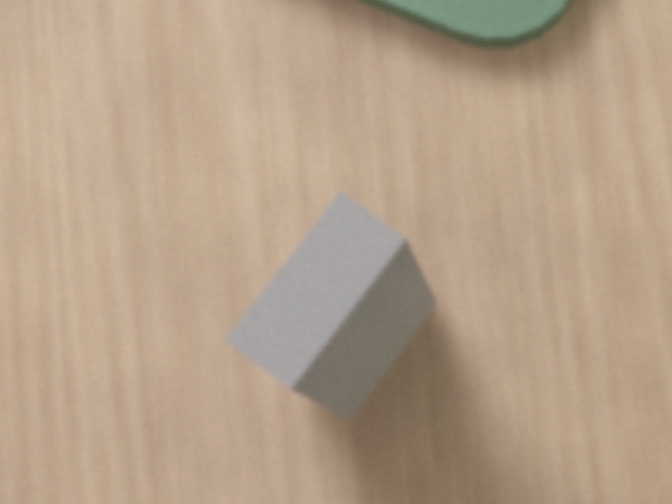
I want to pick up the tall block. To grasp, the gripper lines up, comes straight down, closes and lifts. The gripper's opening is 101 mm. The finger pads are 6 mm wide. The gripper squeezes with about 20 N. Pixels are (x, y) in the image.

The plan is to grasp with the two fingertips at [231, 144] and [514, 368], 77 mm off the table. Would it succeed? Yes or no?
Yes
